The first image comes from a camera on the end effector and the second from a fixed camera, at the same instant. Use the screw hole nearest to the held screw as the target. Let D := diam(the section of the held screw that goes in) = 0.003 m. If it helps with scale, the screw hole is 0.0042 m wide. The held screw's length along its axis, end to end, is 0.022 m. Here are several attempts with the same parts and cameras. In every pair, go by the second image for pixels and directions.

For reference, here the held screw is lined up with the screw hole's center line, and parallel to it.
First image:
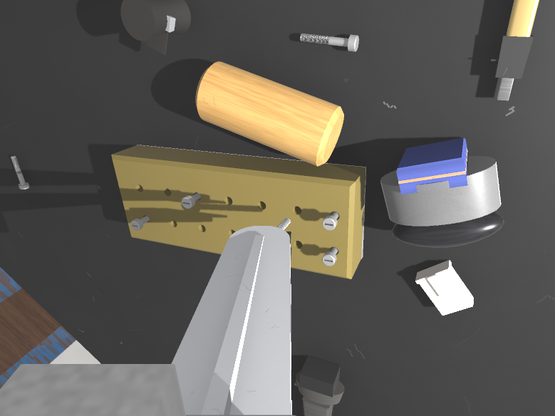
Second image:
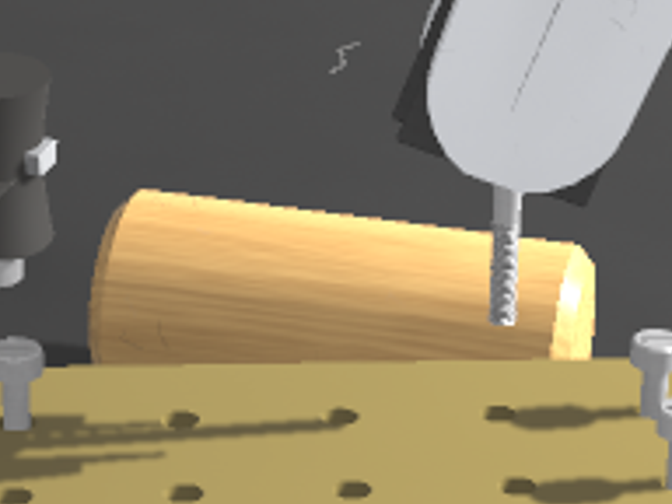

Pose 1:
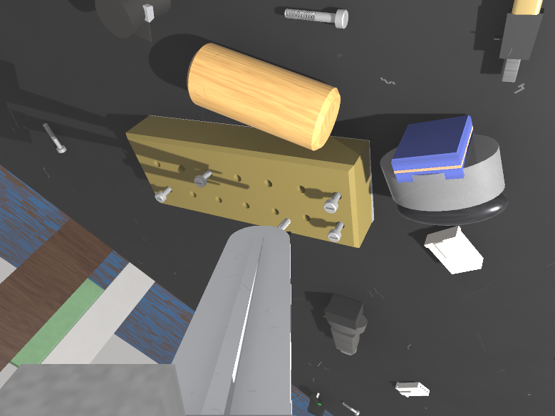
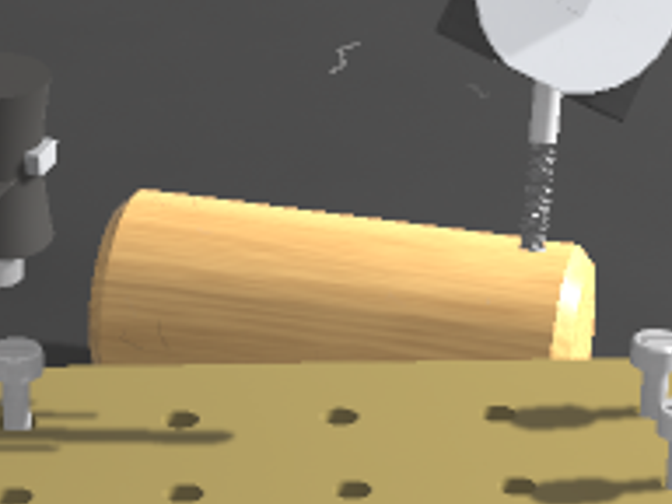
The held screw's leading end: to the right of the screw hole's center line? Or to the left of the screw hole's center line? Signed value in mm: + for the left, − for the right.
-2.8

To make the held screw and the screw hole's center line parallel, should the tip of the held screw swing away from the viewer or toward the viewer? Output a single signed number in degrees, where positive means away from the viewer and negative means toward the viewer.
18

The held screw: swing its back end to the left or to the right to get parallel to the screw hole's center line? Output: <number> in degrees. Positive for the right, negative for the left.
-3
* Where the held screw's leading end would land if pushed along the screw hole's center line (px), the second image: x=523, y=417

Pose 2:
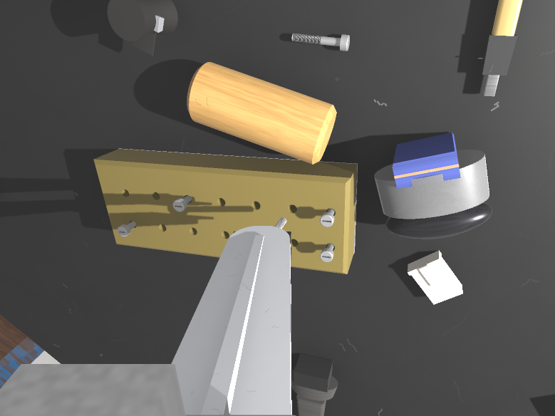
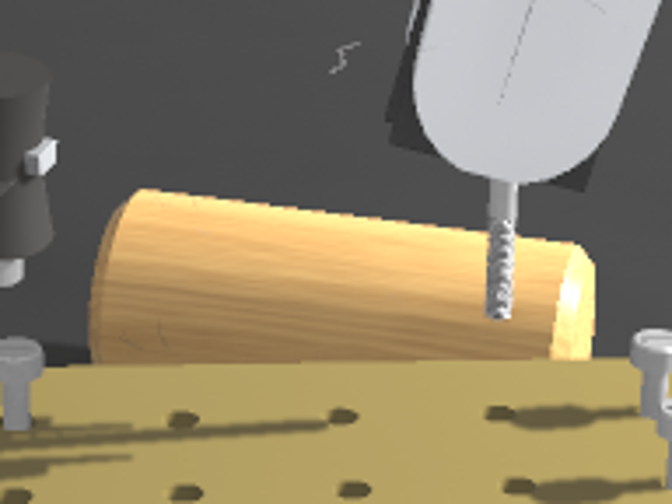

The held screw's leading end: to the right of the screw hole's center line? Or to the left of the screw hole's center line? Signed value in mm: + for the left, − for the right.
0.5

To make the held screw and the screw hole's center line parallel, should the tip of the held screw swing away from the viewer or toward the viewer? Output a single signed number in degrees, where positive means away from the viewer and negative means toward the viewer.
0

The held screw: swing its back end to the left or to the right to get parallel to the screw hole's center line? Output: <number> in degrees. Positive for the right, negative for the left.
0
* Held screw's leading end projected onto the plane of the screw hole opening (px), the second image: x=493, y=413

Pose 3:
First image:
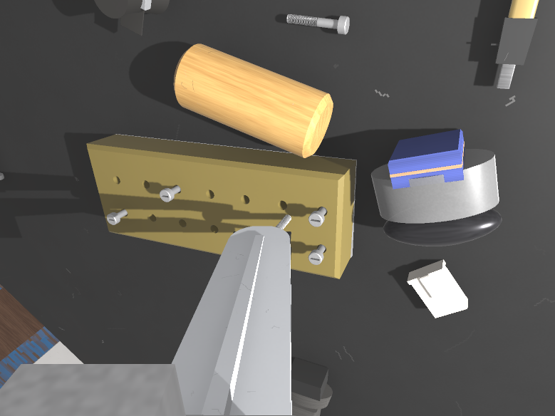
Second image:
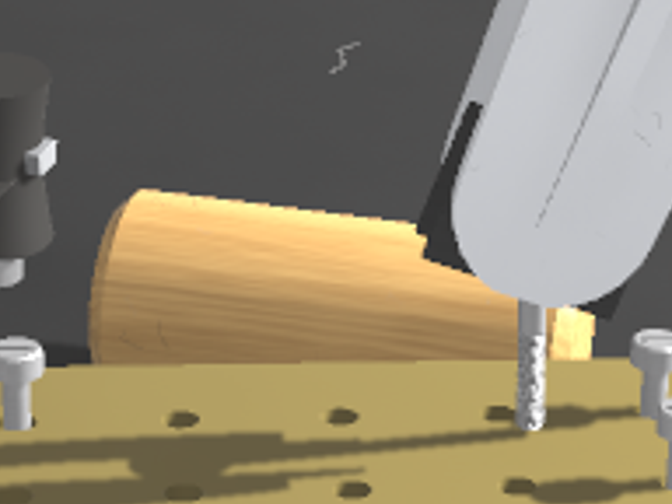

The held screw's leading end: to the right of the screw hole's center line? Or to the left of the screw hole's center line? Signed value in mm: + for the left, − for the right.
-3.5

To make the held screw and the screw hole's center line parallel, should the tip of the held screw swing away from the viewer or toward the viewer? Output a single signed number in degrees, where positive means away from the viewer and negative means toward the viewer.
-5

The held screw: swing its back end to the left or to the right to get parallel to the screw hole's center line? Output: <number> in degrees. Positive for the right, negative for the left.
1
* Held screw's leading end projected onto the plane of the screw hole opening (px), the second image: x=529, y=432
